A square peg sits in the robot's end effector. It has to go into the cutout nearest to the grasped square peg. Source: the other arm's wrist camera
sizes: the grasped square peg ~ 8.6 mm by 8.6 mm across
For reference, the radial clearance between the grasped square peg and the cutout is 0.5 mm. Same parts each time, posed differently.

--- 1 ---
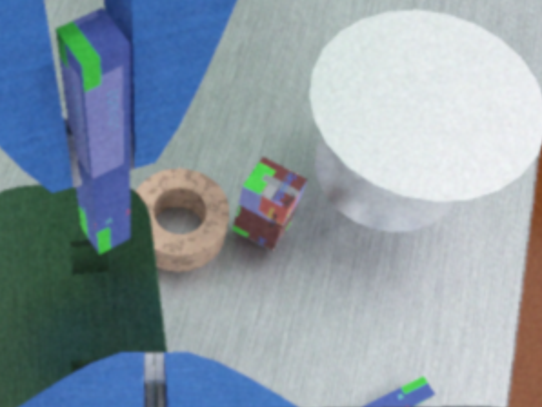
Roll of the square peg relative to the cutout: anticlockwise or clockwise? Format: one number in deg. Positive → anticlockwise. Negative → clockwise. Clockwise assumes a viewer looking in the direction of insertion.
26
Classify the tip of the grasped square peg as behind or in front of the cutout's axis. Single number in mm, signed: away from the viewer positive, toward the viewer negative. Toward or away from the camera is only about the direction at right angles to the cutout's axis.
0.2
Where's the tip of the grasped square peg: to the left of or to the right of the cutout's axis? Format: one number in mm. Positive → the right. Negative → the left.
4.8
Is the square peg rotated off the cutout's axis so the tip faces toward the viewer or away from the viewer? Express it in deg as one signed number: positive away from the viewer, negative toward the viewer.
0
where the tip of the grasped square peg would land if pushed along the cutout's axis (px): (107, 253)
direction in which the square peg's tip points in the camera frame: [-0.01, 0.38, 0.93]

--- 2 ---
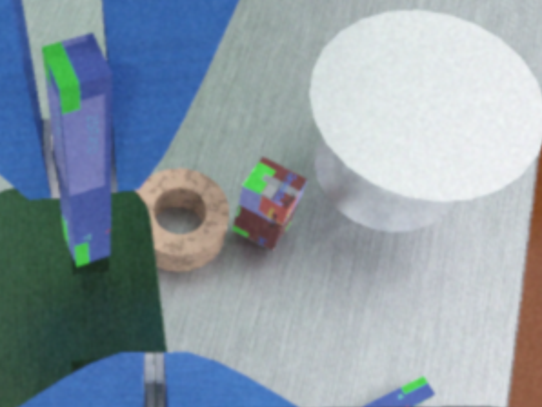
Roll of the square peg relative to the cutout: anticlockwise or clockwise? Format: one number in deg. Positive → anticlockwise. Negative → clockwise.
16
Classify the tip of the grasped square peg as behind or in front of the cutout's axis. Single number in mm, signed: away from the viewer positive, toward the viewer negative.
-2.7
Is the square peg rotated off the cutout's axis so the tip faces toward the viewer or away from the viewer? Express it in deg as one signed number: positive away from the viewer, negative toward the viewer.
1
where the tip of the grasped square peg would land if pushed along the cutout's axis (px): (90, 265)
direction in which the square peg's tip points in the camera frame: [-0.04, 0.36, 0.93]

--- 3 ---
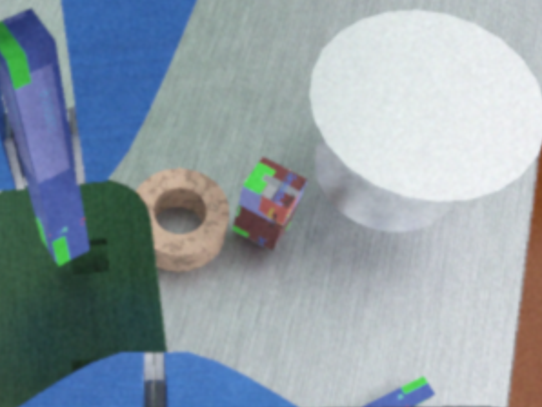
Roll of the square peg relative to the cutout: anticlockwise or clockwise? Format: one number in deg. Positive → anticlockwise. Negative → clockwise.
25
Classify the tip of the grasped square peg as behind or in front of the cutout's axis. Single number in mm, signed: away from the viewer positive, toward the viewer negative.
-0.7
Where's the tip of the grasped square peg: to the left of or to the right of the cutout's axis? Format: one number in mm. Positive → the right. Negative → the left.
-5.3
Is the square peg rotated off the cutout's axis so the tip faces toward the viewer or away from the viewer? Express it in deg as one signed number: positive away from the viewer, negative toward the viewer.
-4
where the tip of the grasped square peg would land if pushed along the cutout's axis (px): (69, 262)
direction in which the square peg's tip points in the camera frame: [0.02, 0.44, 0.90]

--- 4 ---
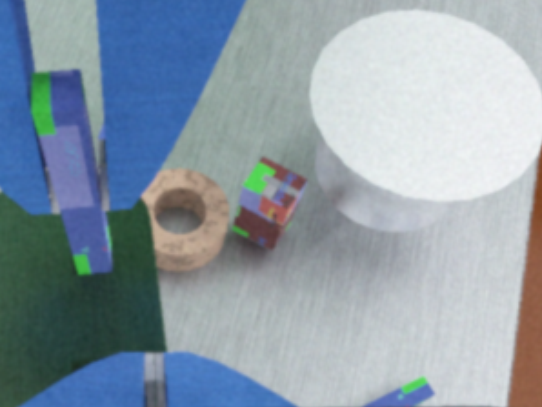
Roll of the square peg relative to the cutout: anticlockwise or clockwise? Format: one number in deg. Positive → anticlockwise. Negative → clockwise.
-2
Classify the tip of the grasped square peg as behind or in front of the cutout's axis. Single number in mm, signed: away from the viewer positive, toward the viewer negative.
-0.8
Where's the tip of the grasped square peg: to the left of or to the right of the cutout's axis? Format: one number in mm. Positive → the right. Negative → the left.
1.2
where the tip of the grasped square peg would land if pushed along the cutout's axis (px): (94, 258)
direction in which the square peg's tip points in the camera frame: [0.04, 0.37, 0.93]

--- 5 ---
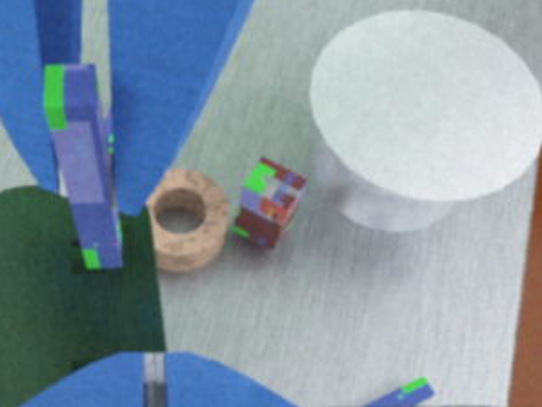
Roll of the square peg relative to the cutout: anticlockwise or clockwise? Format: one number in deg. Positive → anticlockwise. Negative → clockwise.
-5
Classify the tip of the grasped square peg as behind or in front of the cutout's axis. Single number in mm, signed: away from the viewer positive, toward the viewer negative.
-0.8
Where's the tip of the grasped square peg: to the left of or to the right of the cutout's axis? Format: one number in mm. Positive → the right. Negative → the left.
3.9
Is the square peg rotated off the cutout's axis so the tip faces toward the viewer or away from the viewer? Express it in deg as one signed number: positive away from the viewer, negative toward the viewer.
1
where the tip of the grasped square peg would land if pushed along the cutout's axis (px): (105, 256)
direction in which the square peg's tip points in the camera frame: [0.05, 0.36, 0.93]

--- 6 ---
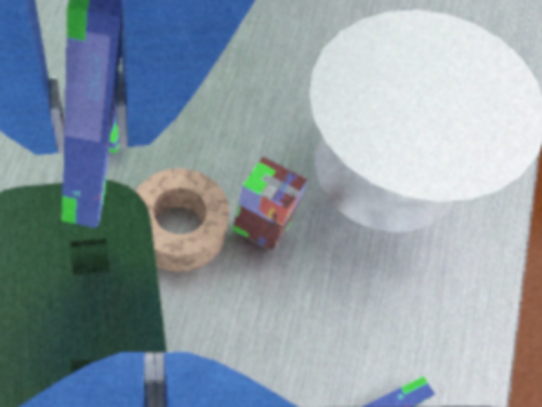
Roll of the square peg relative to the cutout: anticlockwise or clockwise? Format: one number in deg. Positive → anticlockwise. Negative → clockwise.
-15
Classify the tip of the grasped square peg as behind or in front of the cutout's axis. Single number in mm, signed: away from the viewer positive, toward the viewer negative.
5.9
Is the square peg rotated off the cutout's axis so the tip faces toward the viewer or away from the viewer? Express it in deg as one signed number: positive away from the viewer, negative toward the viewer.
0
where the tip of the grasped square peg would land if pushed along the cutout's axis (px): (87, 236)
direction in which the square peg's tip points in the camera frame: [-0.11, 0.40, 0.91]

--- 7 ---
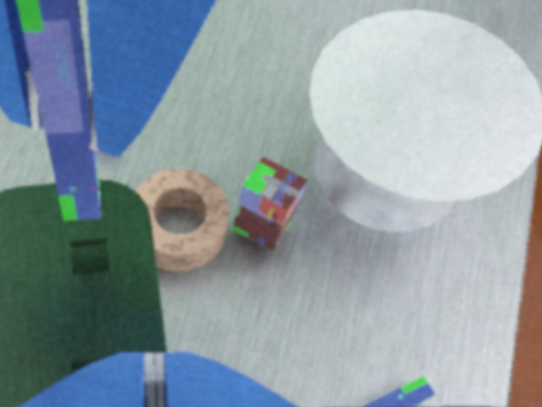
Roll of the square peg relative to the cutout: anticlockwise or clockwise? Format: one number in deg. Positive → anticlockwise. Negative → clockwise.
-2
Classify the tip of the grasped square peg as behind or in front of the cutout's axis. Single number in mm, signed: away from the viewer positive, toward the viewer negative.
3.9
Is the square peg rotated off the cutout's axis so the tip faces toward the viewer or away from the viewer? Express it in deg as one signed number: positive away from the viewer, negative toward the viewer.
0
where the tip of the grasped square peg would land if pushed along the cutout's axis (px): (88, 242)
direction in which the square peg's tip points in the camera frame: [0.01, 0.38, 0.93]

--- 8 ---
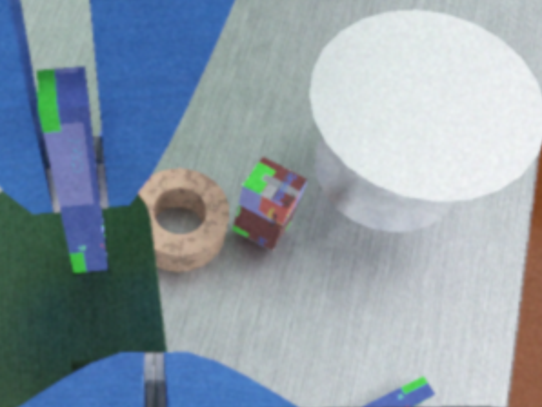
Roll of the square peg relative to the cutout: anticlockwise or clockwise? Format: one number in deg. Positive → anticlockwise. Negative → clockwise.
0
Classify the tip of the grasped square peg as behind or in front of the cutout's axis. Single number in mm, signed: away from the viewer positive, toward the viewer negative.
0.0
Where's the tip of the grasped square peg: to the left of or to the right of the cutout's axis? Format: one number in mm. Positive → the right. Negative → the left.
0.0
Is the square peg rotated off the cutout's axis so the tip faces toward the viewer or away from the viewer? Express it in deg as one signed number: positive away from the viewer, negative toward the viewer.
0
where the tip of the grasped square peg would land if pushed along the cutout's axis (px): (89, 256)
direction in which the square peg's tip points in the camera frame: [0.01, 0.38, 0.93]
